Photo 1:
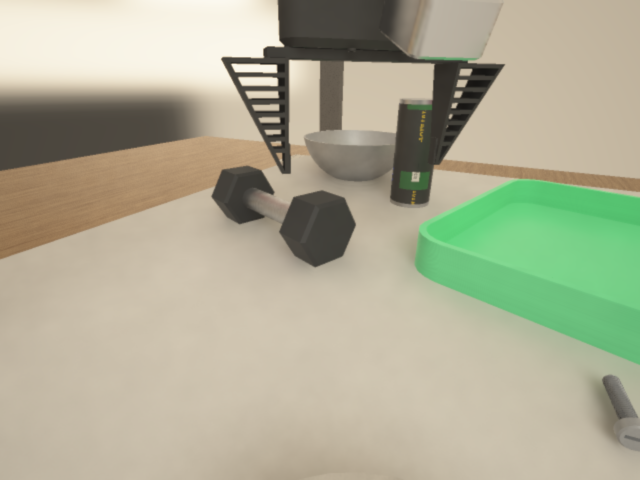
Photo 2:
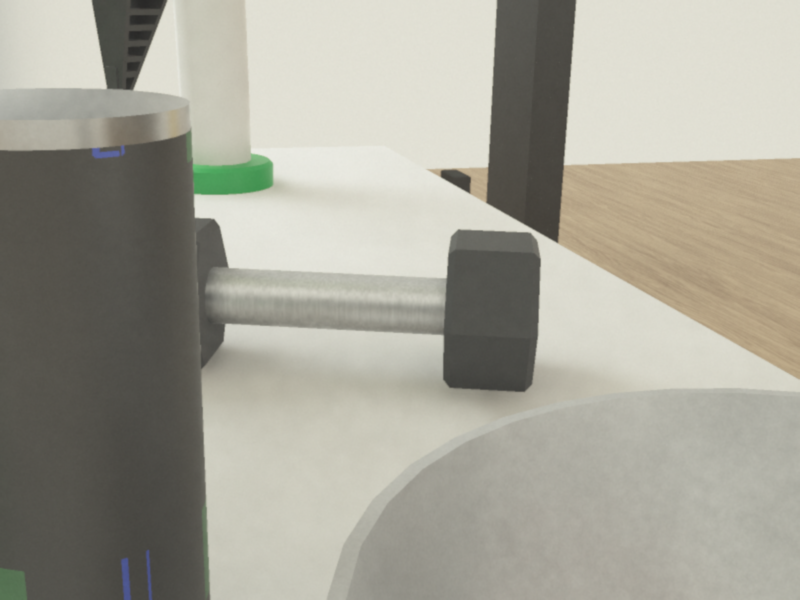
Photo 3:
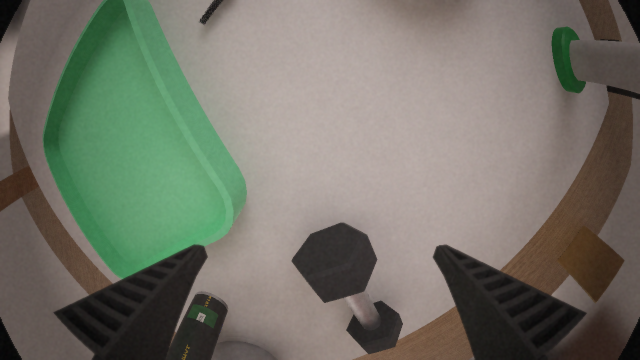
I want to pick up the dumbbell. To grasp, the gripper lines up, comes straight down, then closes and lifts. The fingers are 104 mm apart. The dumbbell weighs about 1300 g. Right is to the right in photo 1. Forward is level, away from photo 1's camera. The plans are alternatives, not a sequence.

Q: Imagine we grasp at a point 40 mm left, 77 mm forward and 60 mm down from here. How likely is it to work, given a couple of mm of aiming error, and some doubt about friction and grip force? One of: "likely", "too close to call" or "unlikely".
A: unlikely

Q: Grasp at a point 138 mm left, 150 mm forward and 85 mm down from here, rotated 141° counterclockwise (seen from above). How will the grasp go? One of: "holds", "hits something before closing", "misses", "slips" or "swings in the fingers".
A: hits something before closing
